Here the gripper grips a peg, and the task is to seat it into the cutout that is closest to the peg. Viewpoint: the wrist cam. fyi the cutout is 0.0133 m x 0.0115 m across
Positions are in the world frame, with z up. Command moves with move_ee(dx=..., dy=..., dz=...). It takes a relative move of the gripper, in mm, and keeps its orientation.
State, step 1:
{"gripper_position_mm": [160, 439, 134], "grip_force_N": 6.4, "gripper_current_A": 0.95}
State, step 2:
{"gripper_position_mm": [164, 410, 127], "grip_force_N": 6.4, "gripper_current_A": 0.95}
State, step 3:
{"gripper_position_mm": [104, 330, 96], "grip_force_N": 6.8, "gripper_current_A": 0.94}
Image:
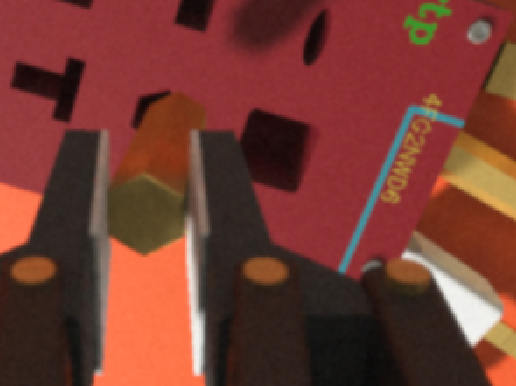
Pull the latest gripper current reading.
0.94 A

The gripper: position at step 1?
[160, 439, 134]
